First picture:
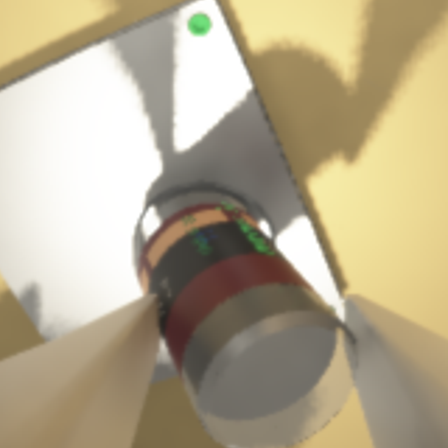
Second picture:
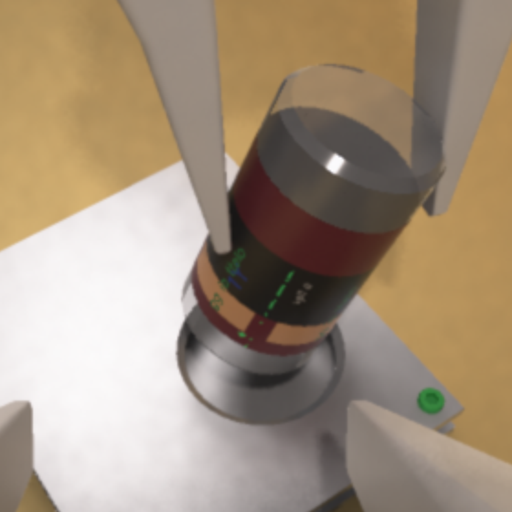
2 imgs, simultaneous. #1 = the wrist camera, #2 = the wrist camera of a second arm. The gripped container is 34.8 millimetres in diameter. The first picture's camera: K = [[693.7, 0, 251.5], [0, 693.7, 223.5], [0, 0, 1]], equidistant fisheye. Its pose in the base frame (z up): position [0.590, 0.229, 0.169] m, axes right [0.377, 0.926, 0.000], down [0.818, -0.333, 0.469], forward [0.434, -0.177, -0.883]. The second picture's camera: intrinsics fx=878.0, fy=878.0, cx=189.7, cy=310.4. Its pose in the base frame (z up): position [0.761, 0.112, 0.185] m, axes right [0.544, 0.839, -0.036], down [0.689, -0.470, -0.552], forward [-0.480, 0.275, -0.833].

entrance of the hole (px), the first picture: (204, 248)
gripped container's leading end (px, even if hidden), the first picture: (193, 248)
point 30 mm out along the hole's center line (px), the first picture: (196, 310)
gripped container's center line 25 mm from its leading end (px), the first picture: (224, 296)
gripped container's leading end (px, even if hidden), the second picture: (248, 317)
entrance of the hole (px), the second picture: (260, 349)
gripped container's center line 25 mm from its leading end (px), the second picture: (289, 249)
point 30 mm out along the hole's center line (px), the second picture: (264, 277)
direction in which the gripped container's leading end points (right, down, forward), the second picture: [-0.31, 0.60, 0.74]
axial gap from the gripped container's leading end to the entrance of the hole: 8 mm
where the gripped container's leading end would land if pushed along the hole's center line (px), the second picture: (247, 335)
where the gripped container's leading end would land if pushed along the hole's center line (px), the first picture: (196, 234)
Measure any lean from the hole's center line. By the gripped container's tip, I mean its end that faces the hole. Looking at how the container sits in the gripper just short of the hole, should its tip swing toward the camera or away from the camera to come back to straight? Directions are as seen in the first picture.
Its tip should swing 4.8° toward the camera.
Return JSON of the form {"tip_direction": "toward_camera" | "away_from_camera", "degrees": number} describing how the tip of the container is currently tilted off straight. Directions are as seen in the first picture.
{"tip_direction": "away_from_camera", "degrees": 4.8}
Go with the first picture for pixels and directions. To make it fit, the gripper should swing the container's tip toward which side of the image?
Right
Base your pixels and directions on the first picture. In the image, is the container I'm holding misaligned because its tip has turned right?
No
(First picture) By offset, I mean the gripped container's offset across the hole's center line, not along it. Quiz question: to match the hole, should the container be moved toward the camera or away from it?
Away from it
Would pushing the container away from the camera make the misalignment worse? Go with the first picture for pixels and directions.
No
